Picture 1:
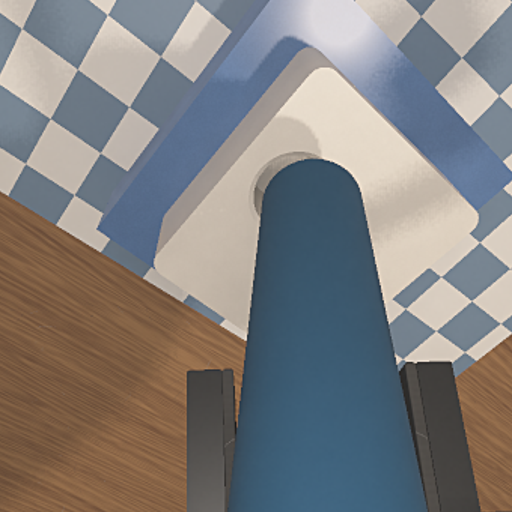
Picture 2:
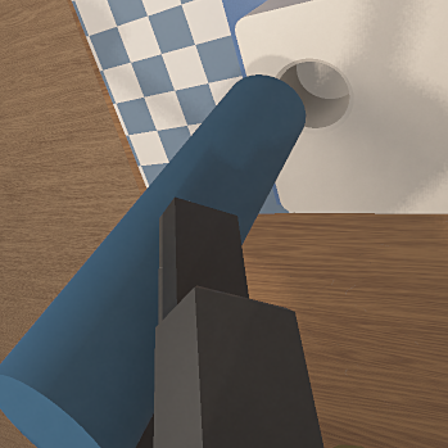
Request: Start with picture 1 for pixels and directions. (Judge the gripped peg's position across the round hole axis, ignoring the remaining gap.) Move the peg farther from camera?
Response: Yes
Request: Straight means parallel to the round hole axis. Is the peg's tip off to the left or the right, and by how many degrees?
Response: The right, 6°
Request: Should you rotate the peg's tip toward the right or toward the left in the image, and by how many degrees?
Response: Toward the left, 6°
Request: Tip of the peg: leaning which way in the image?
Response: Right
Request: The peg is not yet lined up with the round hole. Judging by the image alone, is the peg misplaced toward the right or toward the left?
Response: Toward the right
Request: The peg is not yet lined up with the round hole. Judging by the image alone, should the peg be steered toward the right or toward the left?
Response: Toward the left
